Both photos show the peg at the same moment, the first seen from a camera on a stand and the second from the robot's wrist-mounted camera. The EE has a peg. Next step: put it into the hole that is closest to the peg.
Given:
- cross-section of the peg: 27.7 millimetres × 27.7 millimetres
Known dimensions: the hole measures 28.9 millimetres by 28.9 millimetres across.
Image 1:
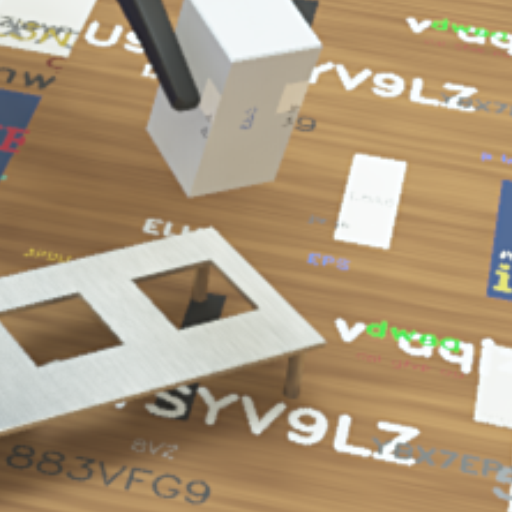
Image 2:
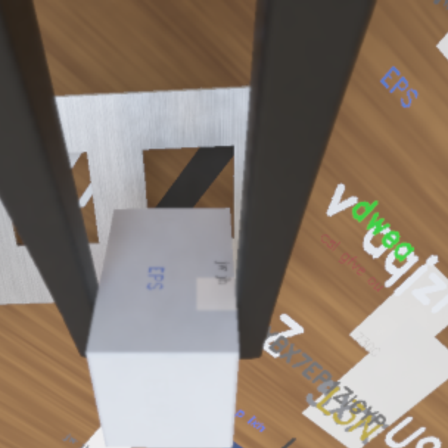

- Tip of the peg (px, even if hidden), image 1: (209, 156)
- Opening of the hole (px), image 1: (194, 294)
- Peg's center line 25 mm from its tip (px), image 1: (230, 91)
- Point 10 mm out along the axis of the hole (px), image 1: (198, 266)
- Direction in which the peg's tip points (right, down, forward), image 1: [-0.20, 0.61, 0.76]
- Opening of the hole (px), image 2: (190, 195)
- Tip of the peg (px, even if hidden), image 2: (173, 257)
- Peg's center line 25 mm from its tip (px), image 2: (170, 319)
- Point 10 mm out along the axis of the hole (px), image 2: (189, 203)
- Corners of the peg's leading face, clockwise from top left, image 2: (117, 210), (227, 209), (223, 299), (127, 299)
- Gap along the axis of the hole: 0.0506 m
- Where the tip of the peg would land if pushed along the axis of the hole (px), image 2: (181, 206)
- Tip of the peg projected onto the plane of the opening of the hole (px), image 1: (191, 302)
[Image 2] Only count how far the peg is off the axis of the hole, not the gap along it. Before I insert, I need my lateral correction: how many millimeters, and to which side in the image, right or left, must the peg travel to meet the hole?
3.0 mm, right
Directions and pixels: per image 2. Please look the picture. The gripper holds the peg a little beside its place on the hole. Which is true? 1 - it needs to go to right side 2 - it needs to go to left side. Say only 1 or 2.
1
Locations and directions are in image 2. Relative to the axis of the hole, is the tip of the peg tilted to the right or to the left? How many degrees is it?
1 degree left
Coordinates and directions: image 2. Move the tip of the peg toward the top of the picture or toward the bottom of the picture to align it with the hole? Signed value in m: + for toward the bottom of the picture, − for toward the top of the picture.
-0.0034
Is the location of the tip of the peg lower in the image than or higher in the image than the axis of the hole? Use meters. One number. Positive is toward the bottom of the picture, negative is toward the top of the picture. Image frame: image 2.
0.0034
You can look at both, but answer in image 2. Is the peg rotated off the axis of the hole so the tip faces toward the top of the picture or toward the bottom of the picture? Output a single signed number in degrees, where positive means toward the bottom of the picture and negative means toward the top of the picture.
-15
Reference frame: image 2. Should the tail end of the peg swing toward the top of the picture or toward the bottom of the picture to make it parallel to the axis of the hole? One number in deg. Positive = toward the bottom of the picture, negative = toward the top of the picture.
-15
